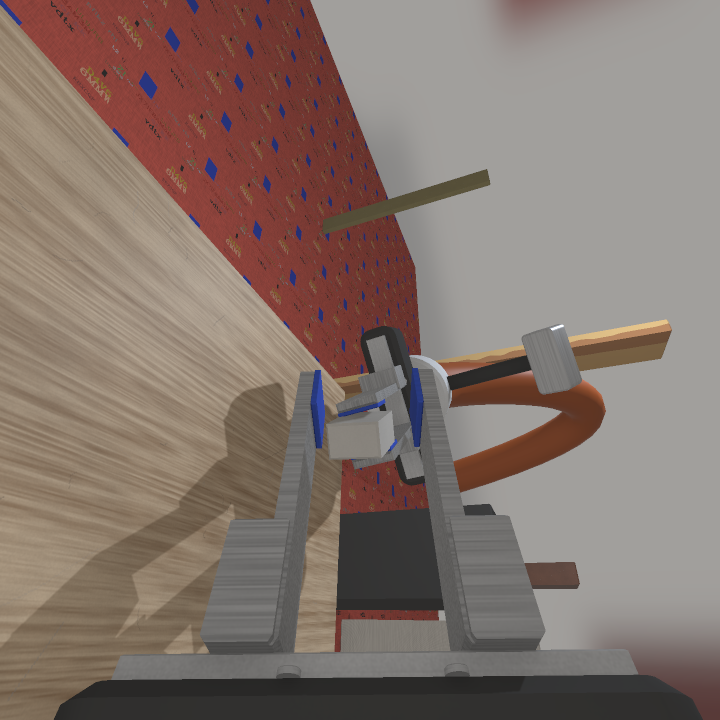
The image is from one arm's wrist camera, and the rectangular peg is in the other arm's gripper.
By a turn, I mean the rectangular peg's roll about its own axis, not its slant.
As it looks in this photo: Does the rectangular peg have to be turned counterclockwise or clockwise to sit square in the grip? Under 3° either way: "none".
counterclockwise
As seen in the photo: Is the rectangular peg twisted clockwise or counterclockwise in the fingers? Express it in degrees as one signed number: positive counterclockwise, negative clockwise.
-11
